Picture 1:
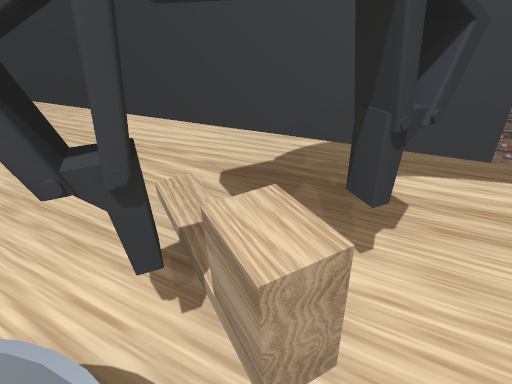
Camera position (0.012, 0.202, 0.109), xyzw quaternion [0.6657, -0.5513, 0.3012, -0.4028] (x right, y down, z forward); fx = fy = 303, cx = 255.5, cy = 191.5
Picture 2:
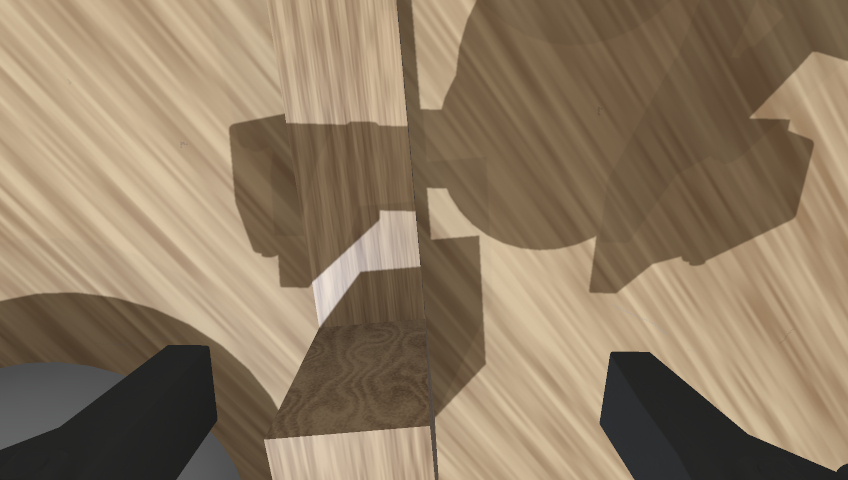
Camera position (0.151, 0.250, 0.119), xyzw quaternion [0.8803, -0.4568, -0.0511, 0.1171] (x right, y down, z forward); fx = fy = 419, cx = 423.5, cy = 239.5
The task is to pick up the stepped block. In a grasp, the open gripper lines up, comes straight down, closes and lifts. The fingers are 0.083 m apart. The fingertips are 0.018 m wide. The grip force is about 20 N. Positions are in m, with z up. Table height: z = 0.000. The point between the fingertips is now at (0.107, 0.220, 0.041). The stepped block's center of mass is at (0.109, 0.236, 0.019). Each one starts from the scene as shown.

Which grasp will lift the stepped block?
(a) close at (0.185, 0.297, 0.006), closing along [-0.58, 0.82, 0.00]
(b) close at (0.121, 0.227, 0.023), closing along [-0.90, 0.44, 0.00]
(a)

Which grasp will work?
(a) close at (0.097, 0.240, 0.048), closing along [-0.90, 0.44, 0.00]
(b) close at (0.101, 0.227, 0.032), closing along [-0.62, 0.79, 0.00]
(b)

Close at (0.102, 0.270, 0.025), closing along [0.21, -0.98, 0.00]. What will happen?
A finger hits the stepped block on the way in.

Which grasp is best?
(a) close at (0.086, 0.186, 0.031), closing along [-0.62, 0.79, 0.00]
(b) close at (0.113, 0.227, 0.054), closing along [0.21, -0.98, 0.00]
(a)

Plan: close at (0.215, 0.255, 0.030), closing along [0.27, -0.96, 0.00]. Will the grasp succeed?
No

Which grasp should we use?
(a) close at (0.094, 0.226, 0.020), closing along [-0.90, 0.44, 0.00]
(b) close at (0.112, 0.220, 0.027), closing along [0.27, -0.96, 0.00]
(a)

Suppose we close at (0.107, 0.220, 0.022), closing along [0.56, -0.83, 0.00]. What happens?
It's held firmly, and lifts cleanly.
